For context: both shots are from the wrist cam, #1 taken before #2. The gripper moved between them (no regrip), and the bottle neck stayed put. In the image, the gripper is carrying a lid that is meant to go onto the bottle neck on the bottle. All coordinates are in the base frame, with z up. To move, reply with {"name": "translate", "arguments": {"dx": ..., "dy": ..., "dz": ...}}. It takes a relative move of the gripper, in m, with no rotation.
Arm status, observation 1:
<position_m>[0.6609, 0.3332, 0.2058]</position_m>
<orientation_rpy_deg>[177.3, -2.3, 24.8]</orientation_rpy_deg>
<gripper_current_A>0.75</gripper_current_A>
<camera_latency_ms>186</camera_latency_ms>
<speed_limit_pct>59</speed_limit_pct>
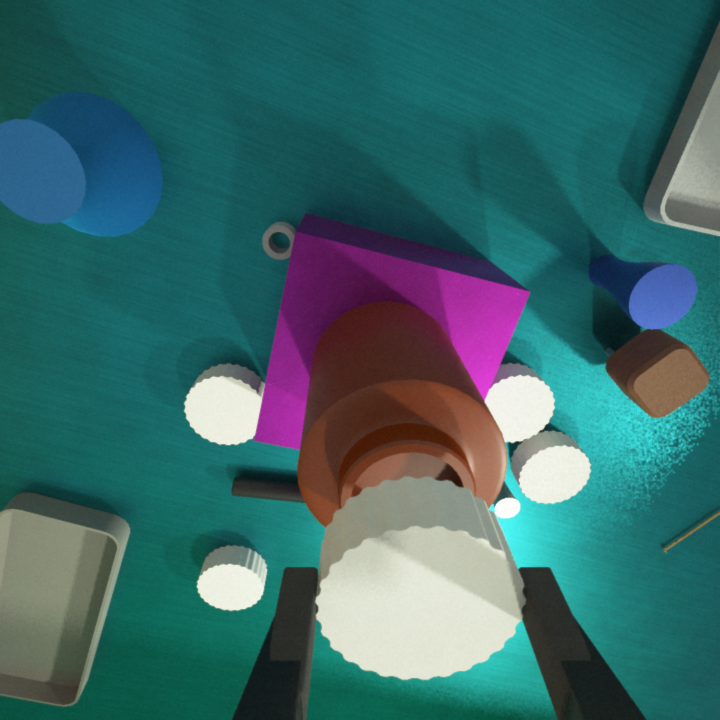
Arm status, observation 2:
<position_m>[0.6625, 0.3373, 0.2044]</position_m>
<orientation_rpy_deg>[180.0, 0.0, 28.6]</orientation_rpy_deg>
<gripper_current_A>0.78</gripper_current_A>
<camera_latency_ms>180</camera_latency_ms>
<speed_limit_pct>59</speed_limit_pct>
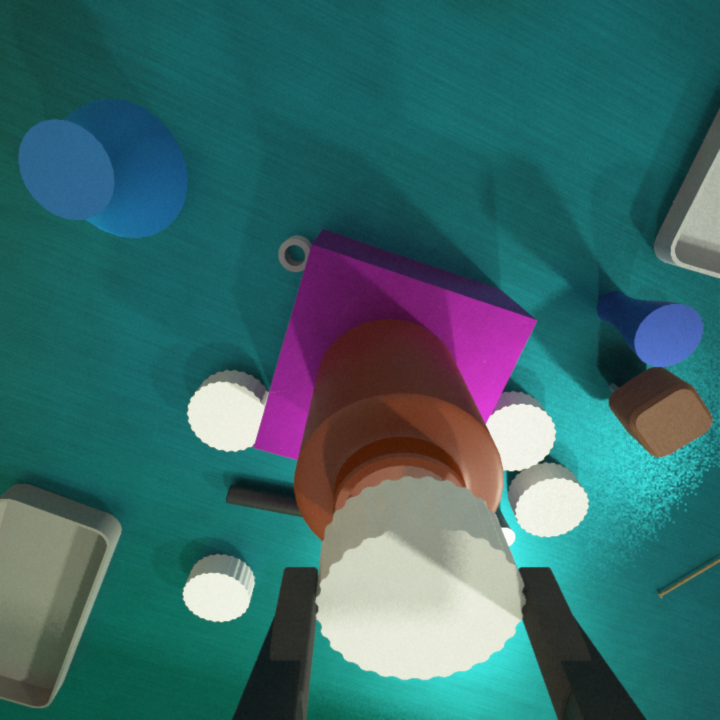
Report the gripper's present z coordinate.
0.2044 m
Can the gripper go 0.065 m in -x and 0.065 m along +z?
{"name": "translate", "arguments": {"dx": -0.0650, "dy": 0.0000, "dz": 0.0650}}
